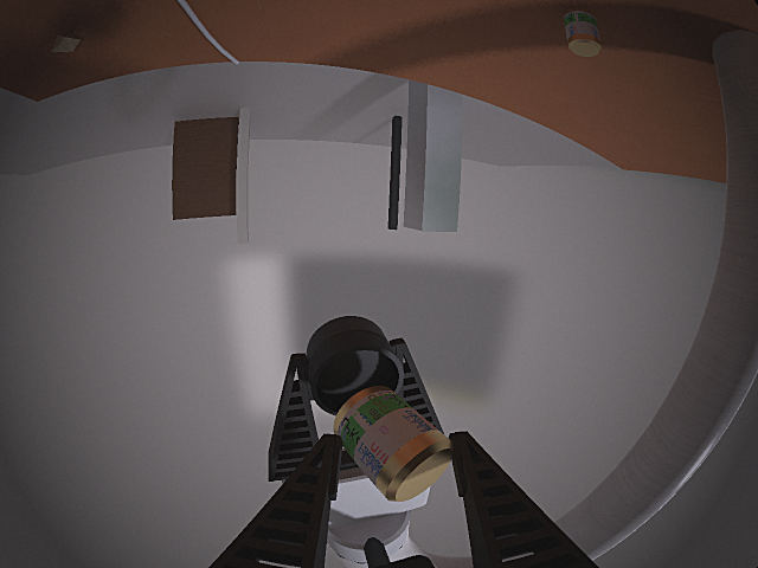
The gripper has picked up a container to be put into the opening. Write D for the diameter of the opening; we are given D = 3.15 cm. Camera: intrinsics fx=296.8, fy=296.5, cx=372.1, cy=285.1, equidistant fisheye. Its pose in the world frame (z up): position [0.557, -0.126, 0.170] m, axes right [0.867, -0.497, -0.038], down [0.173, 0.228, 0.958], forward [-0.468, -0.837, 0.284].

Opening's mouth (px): (358, 385)
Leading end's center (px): (362, 412)
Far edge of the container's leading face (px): (368, 428)
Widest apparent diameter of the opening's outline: 84 px
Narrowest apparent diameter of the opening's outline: 61 px
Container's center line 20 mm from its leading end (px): (396, 447)
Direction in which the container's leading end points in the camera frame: [-0.56, -0.31, 0.77]
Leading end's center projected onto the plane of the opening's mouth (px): (357, 397)
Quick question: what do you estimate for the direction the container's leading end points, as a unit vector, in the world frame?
[-0.90, -0.43, -0.06]
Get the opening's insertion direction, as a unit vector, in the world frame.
[-0.71, -0.70, -0.09]
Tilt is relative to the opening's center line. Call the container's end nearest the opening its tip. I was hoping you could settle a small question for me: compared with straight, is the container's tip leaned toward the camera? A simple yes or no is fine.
Yes
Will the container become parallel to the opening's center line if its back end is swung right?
No
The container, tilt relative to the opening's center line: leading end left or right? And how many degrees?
19° left
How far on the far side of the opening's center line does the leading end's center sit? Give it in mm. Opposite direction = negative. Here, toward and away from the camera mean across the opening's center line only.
6.3
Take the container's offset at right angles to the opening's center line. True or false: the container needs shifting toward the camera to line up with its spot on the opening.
True
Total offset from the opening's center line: 6.6 mm
